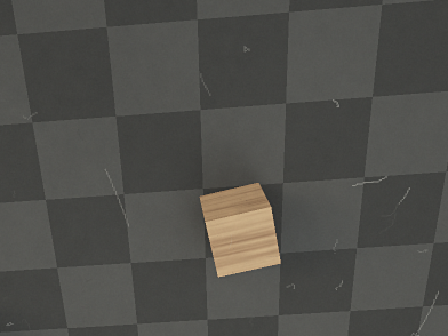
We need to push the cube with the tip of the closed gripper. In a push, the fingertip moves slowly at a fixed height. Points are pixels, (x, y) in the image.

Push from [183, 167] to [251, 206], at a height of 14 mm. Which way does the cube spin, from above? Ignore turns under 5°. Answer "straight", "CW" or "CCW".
CW
